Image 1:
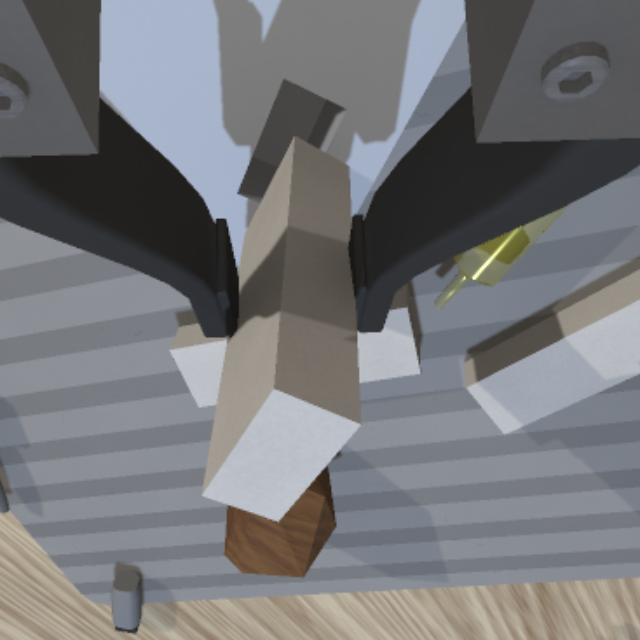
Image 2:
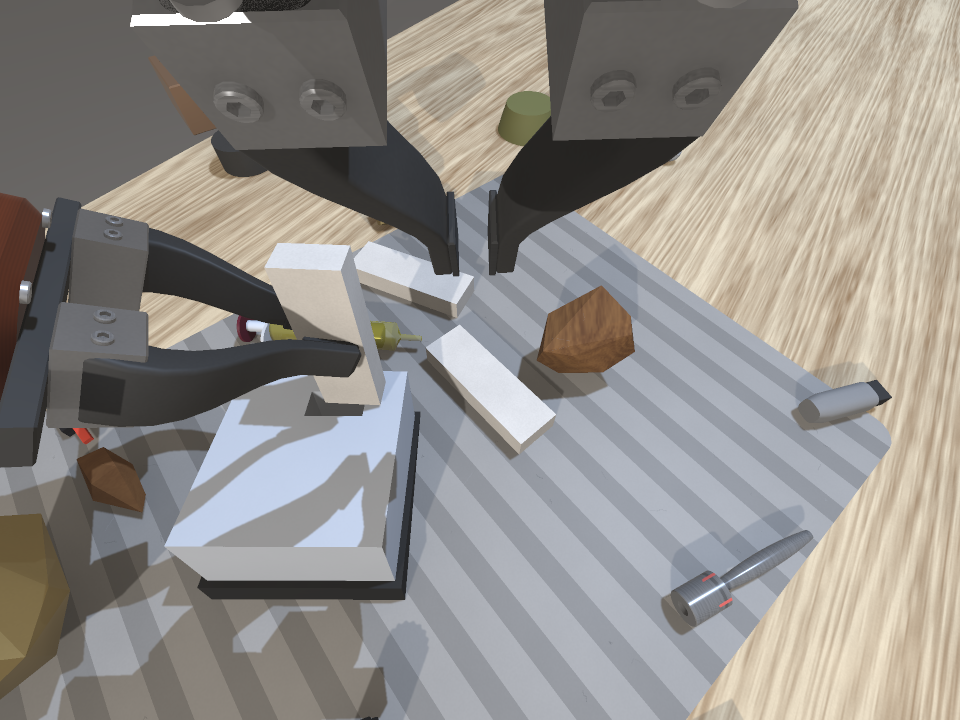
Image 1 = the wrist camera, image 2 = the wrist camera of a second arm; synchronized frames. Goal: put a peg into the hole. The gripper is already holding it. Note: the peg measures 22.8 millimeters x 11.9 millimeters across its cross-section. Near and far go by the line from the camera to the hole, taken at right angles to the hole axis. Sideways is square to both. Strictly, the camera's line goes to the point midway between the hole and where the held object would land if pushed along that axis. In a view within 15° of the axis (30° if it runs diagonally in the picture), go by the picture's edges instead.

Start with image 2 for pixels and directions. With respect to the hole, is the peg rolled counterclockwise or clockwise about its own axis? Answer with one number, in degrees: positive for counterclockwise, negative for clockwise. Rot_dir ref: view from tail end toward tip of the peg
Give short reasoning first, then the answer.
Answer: Across its tip, its midline runs from (329, 390) to (383, 393)
Matched to the hole, that would run from (329, 392) to (383, 392)
So it's rolled about 3° clockwise
Answer: -3
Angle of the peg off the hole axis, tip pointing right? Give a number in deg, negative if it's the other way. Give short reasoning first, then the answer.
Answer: Tip at (356, 392)
50 mm back along its center line: (325, 305)
If it were straight, that would be at (328, 299)
The difference has a component of 4.4 px left
At about 3.07 px/mm, that's 4.4 / 3.07 = 1.4 mm
Its tail end leans asin(1.4 / 50) = 2° that way, so its tip points right
Answer: 2
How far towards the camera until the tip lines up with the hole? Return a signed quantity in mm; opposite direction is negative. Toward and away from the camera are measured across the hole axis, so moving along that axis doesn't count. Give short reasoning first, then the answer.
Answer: Image 2: tip at (356, 392), hole at (336, 403)
Image 1: tip at (294, 201), hole at (289, 153)
Let g be the gap along the axis, d the offset away from image 2's camera, and s the offset to the right in image 2
s ≈ 8.9 mm
In image 2 it looks 1.7 mm out along the axis: 0.65 g + 0.76 d - 0.03 s = 1.7
In image 1 it looks 0.8 mm across the axis (right is positive): 1.0 d - 0.03 s = 0.8
Solving: g = 1.8 mm, d = 1.1 mm
Answer: 1.1
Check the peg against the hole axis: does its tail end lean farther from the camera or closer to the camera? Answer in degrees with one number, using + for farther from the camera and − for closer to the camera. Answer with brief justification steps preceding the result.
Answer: If it were straight, the peg would be seen about 41° from end-on
It's seen about 38° from end-on
Its tail end leans 41 - 38 = 3° closer to the camera, so its tip points farther from the camera
Answer: -3
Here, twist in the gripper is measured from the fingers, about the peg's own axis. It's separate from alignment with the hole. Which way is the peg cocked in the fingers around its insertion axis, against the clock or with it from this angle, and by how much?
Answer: With the clock, 29°
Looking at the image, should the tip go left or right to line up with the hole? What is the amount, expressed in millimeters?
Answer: Left, 8.9 mm
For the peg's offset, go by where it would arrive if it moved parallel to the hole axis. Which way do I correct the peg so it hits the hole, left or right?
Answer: left
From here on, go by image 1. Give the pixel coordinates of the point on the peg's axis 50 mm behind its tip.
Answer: (283, 360)
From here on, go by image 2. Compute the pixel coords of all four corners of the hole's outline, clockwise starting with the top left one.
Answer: (311, 391), (367, 391), (362, 415), (304, 415)
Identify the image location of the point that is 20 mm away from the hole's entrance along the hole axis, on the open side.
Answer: (324, 371)
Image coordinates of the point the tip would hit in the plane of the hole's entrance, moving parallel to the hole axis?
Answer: (357, 394)
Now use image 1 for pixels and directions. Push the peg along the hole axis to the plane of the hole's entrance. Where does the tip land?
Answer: (294, 196)
